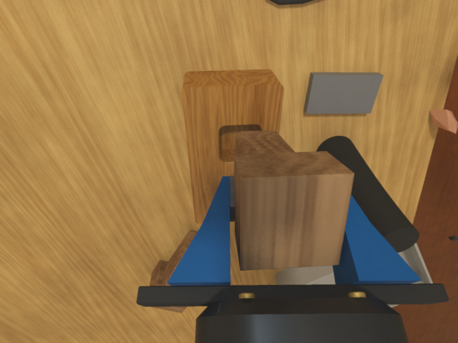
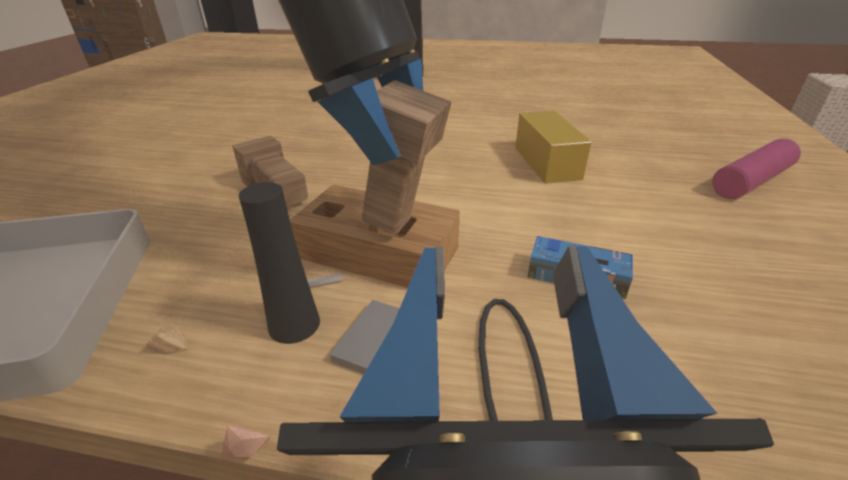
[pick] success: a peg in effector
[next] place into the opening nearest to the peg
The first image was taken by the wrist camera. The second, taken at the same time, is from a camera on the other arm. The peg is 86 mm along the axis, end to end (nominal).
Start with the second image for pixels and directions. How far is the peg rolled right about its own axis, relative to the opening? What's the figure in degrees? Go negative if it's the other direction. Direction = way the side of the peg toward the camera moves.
0

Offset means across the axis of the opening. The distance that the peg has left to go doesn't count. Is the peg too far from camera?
No

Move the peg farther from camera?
Yes

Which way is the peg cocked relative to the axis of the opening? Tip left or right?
left

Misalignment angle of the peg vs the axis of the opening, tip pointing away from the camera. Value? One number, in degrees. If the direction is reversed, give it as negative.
6
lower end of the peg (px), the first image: (256, 152)
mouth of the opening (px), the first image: (240, 144)
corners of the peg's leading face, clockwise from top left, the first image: (235, 131), (279, 130), (277, 171), (235, 172)
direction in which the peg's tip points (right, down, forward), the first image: [-0.07, -0.38, 0.92]
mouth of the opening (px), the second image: (392, 223)
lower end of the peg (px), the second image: (386, 217)
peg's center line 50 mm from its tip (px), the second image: (398, 153)
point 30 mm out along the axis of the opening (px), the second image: (390, 186)
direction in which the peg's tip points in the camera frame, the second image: [-0.20, 0.75, 0.63]
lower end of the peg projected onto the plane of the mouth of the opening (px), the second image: (387, 230)
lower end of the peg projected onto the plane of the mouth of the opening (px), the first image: (254, 143)
